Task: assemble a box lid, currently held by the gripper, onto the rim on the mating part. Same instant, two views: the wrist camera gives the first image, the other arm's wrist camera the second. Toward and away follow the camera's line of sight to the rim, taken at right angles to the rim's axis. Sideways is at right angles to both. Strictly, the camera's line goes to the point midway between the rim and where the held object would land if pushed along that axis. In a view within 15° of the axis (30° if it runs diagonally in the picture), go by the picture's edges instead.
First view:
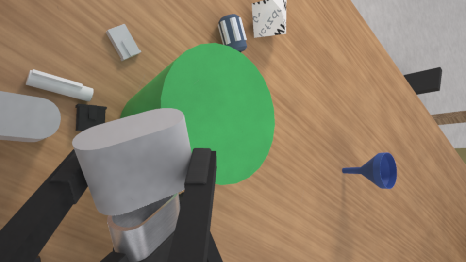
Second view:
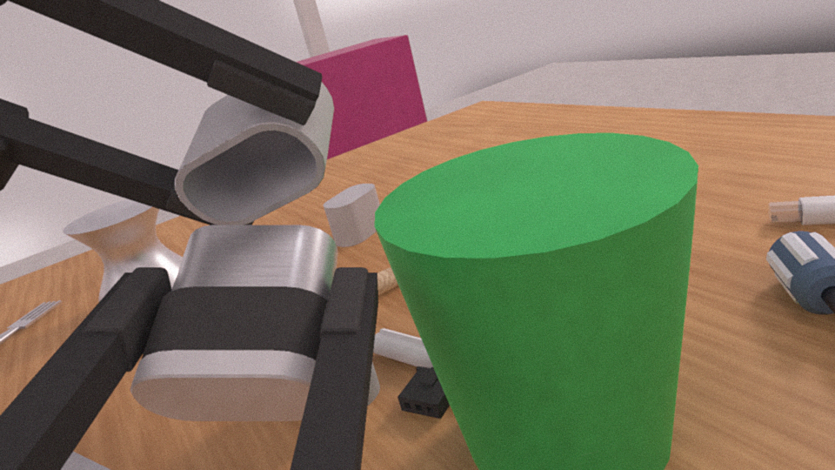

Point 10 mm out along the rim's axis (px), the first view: (142, 189)
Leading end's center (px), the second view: (249, 179)
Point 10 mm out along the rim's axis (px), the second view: (270, 224)

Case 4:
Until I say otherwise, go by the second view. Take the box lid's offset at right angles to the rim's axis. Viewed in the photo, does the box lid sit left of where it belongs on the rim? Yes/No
Yes
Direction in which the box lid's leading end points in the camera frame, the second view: [0.03, 0.69, -0.72]
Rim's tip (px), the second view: (264, 249)

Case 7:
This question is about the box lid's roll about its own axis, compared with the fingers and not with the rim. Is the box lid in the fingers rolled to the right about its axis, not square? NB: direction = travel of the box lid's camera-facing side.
Yes
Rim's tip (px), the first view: (144, 203)
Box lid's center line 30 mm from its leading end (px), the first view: (132, 134)

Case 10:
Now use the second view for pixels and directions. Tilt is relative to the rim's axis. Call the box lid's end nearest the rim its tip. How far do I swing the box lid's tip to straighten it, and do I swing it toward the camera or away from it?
6°, away from the camera

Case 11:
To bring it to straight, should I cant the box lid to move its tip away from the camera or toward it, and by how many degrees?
Tip away from the camera, 6°
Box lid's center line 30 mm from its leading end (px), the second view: (265, 124)
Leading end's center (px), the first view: (147, 187)
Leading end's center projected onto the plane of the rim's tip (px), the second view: (236, 224)

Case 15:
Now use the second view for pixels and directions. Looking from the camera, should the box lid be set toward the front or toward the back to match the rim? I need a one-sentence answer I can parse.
It should be set toward the back.

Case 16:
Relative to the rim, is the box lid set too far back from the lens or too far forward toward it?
Too far forward toward the lens, 8.5 mm.
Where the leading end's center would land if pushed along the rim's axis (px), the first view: (152, 216)
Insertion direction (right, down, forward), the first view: [0.02, 0.89, 0.45]

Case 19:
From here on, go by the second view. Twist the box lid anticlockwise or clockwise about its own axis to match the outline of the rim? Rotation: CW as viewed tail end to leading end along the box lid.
Anticlockwise

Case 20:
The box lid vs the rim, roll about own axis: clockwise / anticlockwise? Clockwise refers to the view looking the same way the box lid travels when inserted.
Clockwise

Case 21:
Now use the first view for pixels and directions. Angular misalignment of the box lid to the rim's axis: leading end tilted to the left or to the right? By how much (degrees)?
Right, 5 deg
